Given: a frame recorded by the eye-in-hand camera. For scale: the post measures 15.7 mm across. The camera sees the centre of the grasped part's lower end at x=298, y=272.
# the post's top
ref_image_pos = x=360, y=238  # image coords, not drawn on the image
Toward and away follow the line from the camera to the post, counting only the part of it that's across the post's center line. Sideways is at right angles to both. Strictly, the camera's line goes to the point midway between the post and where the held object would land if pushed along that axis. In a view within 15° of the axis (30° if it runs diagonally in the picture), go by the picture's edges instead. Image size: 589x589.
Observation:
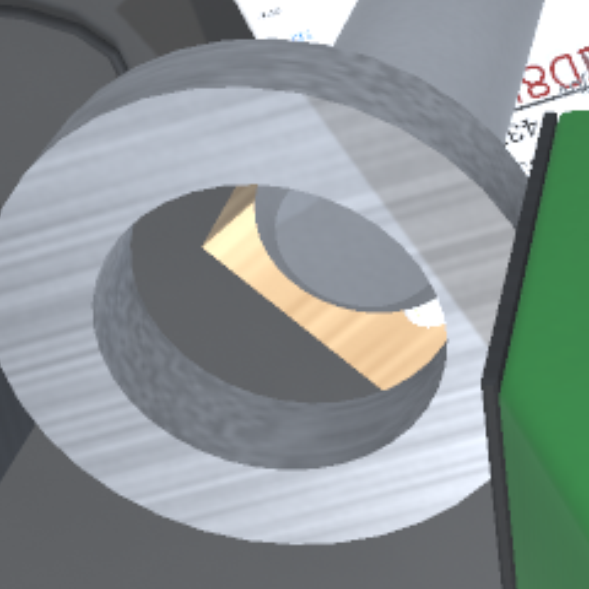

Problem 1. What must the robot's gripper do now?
Shift the grasped part 3 mm right and 3 mm to the near side. Then guide it straight on.
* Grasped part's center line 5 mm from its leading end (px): x=279, y=316
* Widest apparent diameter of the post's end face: 171 px
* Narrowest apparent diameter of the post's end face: 137 px
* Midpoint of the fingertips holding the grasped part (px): x=285, y=262
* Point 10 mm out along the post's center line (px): x=324, y=326
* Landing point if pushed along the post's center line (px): x=306, y=254
